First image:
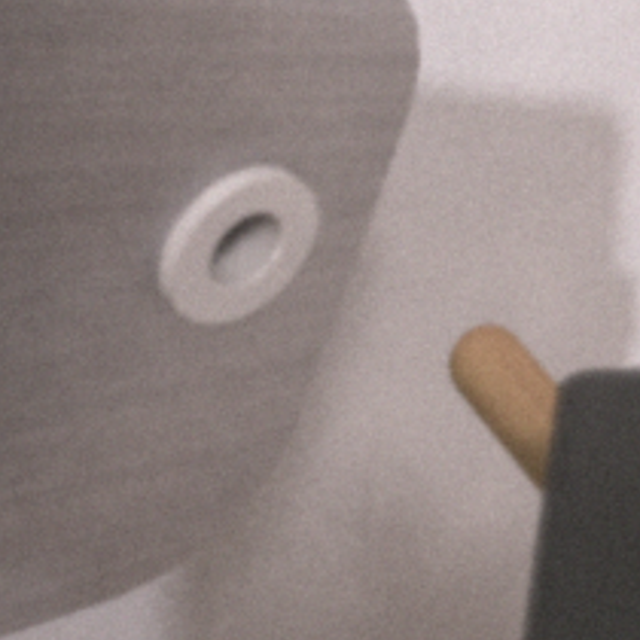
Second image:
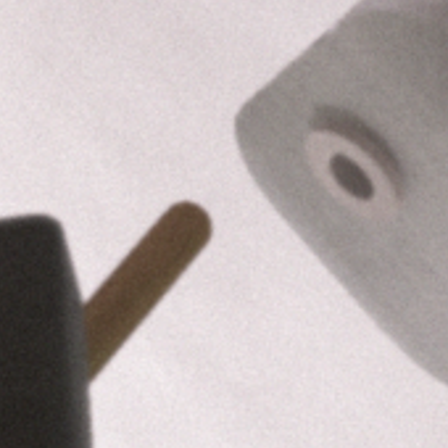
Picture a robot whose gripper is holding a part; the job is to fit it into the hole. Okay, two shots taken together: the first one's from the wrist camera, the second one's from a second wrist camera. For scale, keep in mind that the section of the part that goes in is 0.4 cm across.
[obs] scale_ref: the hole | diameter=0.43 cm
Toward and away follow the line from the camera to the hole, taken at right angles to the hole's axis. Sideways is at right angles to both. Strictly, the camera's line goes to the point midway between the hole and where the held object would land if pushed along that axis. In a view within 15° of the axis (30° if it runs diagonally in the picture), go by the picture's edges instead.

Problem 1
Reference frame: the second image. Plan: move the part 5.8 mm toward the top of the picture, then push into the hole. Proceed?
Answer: Not yet. That move goes the wrong way. Swing the part's tail end 6° toward the top of the picture and 7° further from the camera, pivoting on its tip. Move the part 5.8 mm toward the bottom of the picture. Then slide it straight in.

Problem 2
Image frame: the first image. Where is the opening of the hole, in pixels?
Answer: [248, 250]

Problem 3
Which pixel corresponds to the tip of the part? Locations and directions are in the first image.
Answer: [467, 339]

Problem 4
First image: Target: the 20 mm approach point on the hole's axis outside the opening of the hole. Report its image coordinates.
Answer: [493, 453]

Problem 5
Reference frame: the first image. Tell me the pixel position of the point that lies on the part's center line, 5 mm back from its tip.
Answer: [519, 401]

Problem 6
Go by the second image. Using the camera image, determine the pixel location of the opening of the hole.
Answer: [349, 176]

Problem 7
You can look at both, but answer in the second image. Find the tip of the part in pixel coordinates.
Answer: [200, 210]

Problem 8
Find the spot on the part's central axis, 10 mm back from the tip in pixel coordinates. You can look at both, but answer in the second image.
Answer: [124, 299]

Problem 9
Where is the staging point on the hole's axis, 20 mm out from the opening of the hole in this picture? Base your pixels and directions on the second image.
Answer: [178, 342]

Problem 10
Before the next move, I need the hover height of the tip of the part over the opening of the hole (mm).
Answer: 11.7

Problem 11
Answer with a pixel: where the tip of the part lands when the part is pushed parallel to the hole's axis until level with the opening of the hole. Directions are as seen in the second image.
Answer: [298, 121]

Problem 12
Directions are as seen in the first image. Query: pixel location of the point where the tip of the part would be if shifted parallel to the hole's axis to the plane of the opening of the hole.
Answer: [333, 235]
